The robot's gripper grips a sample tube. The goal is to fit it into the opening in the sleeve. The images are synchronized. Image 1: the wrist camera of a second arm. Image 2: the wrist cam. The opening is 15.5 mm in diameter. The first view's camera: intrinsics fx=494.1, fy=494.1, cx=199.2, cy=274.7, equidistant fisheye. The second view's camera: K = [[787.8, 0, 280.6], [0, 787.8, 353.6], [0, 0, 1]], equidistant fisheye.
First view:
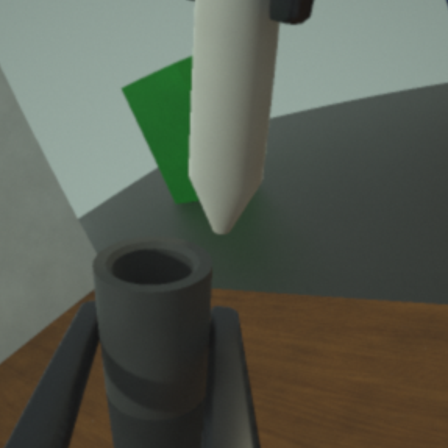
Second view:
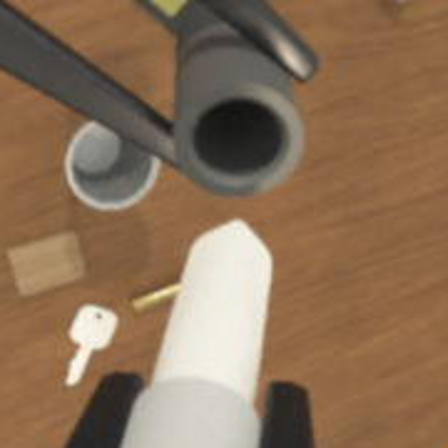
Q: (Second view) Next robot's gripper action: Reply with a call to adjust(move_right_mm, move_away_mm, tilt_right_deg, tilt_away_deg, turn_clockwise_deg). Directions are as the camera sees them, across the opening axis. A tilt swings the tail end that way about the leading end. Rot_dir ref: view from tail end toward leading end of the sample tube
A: adjust(1.7, -16.2, 9, 6, 0)
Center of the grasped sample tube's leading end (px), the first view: (221, 229)
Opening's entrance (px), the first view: (152, 261)
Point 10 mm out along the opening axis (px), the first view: (151, 211)
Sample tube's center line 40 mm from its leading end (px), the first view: (236, 31)
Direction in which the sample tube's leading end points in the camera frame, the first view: [-0.04, 0.77, 0.64]
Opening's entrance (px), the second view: (238, 142)
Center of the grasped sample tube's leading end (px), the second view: (237, 228)
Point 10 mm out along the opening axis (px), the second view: (241, 171)
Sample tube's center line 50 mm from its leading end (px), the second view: (197, 416)
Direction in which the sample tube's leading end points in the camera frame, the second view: [0.06, -0.61, 0.79]
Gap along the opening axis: 2.6 mm
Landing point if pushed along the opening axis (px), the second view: (236, 220)
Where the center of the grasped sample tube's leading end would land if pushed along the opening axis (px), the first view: (220, 241)

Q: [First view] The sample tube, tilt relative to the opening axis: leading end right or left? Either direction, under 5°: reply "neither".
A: neither

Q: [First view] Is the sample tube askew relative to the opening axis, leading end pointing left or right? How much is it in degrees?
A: Left, 1°
